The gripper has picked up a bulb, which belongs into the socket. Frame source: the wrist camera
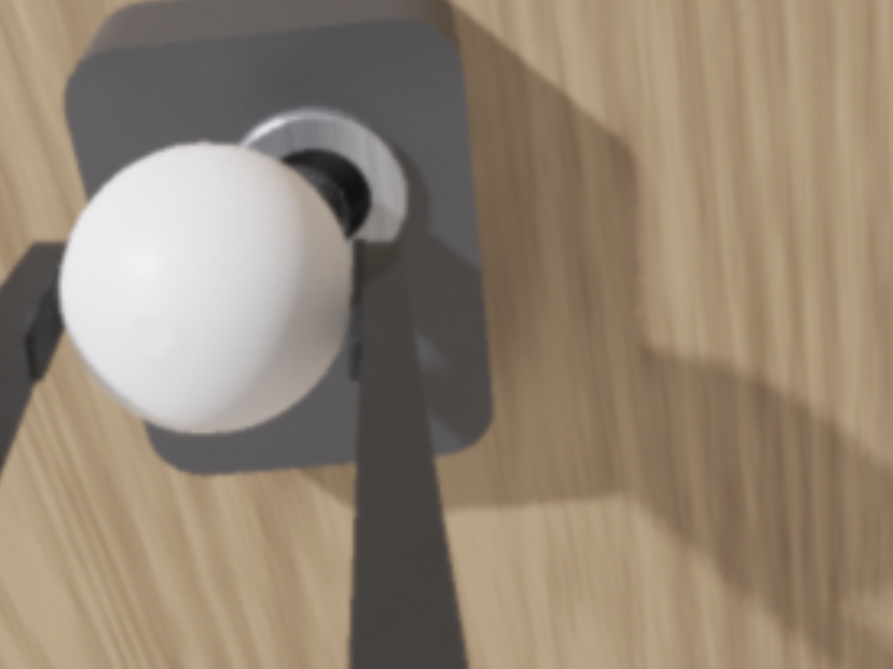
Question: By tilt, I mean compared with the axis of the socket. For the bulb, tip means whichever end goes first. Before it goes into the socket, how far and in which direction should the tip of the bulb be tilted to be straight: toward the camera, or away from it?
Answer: 12° toward the camera
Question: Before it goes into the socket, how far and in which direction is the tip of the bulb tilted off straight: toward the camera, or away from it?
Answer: 12° away from the camera
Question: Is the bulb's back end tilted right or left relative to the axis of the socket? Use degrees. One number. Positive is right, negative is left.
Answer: -15
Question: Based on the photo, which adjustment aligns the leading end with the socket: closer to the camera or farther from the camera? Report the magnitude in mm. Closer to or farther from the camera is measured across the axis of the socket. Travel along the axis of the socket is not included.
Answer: 0.8 mm closer
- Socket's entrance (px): [316, 199]
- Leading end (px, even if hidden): [300, 214]
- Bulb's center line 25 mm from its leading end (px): [246, 257]
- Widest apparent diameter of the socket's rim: 113 px
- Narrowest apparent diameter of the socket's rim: 99 px
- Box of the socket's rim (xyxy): [259, 148, 372, 247]
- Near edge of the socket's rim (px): [322, 148]
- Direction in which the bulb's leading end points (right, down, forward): [0.23, -0.21, 0.95]
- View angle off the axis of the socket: 28 degrees
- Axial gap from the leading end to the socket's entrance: 4.3 mm
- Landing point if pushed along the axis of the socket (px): [301, 202]
